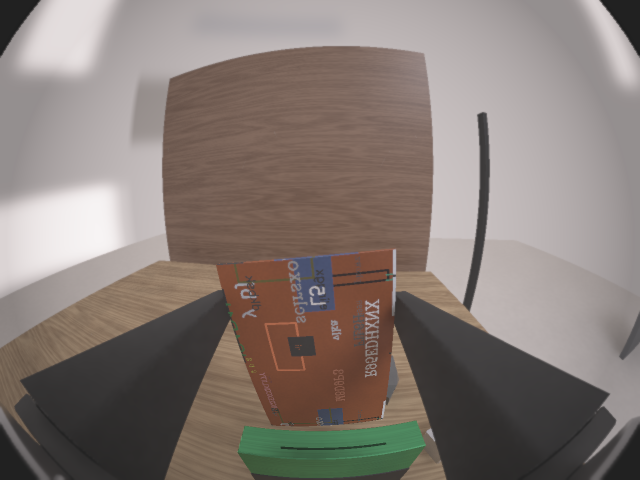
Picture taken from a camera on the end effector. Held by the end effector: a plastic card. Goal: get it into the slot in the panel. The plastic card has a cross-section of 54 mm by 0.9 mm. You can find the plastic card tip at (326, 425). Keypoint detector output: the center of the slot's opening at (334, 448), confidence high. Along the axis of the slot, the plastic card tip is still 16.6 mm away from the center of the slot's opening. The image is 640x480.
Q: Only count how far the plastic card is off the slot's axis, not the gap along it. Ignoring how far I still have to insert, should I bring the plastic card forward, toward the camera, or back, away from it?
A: I should bring it forward.
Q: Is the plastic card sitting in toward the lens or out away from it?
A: out
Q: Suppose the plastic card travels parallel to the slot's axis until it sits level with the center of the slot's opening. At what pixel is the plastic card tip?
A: (326, 439)
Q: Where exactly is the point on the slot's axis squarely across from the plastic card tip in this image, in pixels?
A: (335, 435)
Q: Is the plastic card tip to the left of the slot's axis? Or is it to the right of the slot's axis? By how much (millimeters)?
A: Left, 4.4 mm
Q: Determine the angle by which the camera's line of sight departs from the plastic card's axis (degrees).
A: 31°
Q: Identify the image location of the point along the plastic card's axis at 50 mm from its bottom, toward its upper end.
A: (315, 354)
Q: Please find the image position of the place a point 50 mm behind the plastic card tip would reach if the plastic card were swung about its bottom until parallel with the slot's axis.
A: (329, 353)
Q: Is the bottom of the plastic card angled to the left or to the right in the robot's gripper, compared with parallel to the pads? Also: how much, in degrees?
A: Right, 5°
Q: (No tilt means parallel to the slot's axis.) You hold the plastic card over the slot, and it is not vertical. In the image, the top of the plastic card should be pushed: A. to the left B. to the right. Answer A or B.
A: B
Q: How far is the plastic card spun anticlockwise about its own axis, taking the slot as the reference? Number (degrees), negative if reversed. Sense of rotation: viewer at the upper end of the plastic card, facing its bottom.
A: -1
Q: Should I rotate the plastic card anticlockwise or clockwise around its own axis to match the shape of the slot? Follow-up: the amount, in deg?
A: Anticlockwise, 1°
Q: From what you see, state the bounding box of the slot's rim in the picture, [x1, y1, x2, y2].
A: [281, 442, 384, 448]
